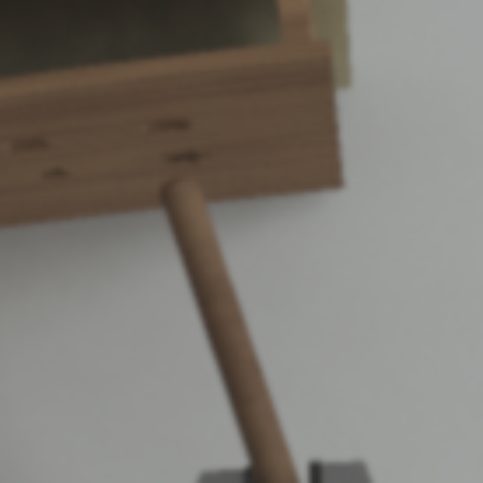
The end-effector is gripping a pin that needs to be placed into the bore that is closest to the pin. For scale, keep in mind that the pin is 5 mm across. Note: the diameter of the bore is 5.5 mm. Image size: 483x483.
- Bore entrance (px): (167,127)
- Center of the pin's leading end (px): (176,181)
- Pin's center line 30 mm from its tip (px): (256,417)
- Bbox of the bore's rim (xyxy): [144, 121, 191, 133]
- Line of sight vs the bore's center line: 75.7°
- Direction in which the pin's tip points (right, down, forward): [-0.32, -0.95, 0.02]
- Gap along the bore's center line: 5.8 mm
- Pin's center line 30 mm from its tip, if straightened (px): (198,429)
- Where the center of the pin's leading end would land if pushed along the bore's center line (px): (172,135)

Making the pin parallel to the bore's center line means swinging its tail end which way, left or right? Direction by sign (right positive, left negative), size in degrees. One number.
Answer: -13.2

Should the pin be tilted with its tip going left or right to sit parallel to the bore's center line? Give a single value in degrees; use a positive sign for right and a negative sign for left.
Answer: 13.2

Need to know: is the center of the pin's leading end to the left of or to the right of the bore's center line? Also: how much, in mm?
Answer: Right, 0.4 mm

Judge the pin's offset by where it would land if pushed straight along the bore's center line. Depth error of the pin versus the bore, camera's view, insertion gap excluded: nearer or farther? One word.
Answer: farther

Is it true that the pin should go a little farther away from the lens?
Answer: No
